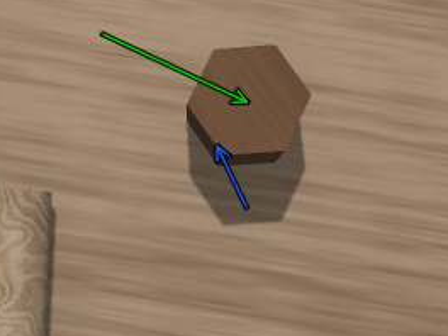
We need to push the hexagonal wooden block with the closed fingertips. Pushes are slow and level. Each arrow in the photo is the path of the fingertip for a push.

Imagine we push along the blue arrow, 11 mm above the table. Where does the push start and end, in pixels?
From (246, 207) to (217, 146)

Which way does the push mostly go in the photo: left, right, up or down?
up

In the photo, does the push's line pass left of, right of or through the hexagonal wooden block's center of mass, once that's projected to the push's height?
Left of it

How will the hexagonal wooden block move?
It slides, and turns clockwise by about 15° (seen from above).
